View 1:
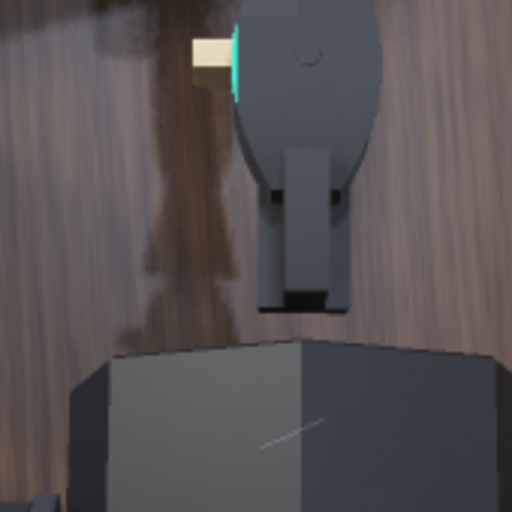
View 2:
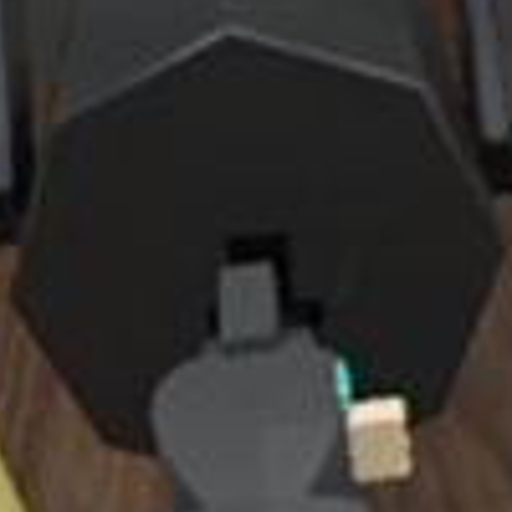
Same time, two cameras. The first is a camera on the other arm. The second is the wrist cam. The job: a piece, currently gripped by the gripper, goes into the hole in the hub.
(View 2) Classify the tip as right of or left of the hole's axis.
left
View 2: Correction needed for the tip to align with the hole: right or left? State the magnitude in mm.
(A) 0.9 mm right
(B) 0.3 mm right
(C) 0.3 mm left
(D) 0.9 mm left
A
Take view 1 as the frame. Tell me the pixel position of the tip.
[305, 302]
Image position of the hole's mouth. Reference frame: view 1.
[296, 391]
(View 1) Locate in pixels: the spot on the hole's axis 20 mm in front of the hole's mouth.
[297, 185]
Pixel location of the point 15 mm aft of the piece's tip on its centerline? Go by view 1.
[305, 148]
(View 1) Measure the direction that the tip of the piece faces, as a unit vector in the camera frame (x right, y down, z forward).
[-0.01, 0.99, -0.15]
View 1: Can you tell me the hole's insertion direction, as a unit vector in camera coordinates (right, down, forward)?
[-0.01, 0.99, -0.15]
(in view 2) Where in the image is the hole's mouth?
[262, 289]
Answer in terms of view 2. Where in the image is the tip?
[253, 313]
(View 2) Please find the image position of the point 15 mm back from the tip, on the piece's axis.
[256, 400]
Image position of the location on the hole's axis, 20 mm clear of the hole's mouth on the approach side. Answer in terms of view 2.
[267, 400]
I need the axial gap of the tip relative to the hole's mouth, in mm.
8.0
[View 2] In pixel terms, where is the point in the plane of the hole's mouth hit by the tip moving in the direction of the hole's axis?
[251, 272]
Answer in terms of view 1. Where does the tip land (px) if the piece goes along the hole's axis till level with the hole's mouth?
[305, 388]
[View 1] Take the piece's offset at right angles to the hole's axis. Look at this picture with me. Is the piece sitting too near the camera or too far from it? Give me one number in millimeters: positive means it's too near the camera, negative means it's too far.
+1.6 mm
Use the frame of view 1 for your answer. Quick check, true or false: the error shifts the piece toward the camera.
True
